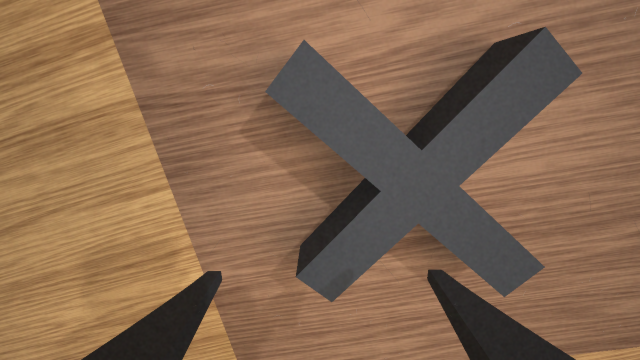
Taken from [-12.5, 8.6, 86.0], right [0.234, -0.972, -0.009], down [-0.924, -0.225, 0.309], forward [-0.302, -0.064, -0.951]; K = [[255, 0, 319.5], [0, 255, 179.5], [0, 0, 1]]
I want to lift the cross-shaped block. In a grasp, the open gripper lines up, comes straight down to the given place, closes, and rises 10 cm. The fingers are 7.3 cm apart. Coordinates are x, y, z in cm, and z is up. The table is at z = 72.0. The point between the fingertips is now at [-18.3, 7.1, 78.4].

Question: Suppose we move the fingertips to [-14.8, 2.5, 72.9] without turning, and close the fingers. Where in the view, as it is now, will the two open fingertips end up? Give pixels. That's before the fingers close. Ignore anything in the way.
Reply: [354, 171] and [492, 169]

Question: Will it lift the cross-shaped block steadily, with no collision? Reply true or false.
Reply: true

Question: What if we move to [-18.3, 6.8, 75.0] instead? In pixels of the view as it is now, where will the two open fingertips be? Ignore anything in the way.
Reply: [254, 229] and [406, 228]

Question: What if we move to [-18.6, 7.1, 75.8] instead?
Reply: [241, 244] and [402, 243]
